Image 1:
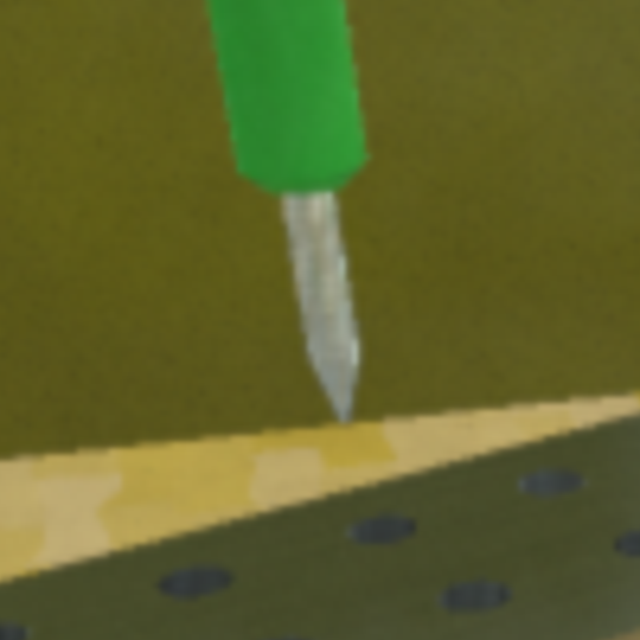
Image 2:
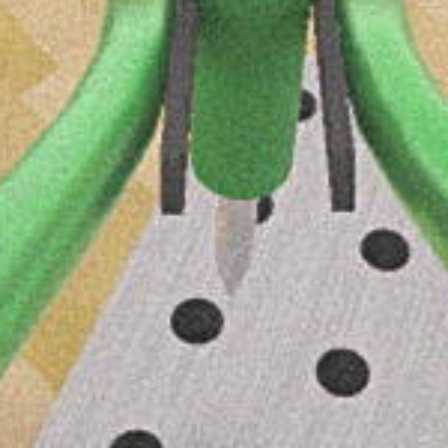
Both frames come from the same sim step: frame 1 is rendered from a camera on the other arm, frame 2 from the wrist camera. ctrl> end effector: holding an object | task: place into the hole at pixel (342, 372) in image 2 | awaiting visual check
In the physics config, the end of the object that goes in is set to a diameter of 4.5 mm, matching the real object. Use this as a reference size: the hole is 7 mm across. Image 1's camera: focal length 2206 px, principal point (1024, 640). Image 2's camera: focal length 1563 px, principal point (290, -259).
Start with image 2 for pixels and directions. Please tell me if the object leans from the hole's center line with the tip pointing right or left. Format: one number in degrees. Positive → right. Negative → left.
0
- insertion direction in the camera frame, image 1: [-0.02, 0.89, 0.46]
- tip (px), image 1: (344, 420)
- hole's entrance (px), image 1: (474, 596)
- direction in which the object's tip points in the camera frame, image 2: [-0.07, 0.80, 0.60]
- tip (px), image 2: (230, 292)
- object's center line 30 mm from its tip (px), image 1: (294, 114)

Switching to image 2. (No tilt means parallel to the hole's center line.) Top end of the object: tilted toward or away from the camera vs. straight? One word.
toward

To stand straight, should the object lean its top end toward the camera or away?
away

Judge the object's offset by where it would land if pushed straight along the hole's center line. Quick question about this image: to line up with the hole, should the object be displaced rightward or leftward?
It should be displaced rightward.

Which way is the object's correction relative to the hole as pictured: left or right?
Right
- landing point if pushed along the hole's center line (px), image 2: (223, 365)
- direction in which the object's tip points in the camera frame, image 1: [0.00, 0.87, 0.48]
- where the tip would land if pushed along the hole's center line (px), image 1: (363, 559)
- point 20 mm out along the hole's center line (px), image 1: (453, 403)
